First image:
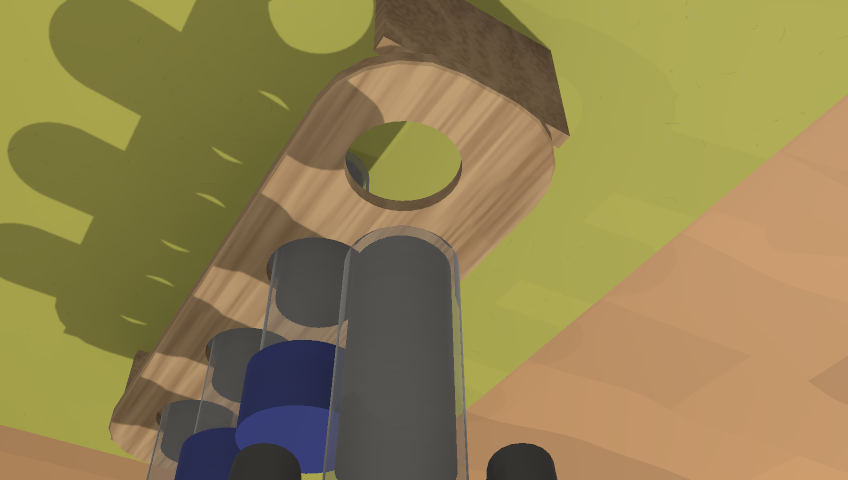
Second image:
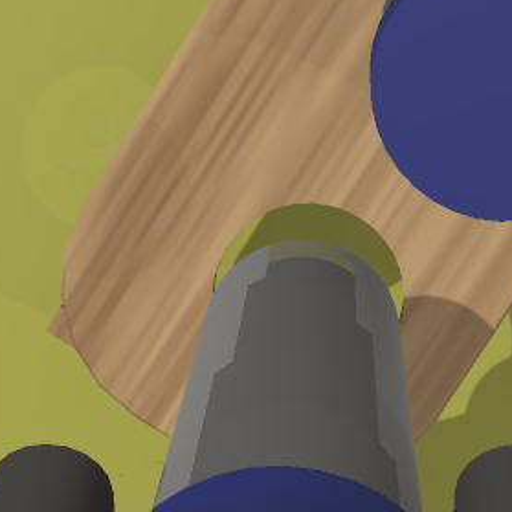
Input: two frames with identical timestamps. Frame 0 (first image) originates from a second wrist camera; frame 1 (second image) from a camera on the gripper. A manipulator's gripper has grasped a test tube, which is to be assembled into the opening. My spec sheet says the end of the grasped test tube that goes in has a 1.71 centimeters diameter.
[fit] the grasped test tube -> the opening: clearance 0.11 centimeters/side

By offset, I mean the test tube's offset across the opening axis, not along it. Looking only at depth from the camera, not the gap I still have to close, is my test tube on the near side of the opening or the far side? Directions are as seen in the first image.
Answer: It's on the far side.

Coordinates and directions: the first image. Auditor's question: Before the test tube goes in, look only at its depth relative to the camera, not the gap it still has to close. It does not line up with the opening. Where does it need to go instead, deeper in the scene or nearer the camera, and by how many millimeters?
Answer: Nearer the camera, 2.2 mm

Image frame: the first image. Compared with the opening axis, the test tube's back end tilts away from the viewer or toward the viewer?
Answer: Toward

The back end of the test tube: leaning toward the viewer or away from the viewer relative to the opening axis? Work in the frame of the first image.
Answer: Toward

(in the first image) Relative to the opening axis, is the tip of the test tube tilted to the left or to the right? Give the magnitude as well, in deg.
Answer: Right, 1°
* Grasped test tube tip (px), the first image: (402, 263)
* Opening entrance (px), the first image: (403, 168)
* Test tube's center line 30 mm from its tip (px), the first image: (397, 435)
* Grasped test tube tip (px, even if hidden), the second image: (302, 330)
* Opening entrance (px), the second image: (308, 297)
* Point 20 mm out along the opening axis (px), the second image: (300, 357)
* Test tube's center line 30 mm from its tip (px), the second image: (291, 477)
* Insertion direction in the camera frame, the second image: [0.01, -0.11, 0.99]
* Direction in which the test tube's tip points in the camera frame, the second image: [0.00, -0.16, 0.99]
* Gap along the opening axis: 19.3 mm
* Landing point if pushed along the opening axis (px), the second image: (309, 276)
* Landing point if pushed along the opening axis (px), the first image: (402, 178)
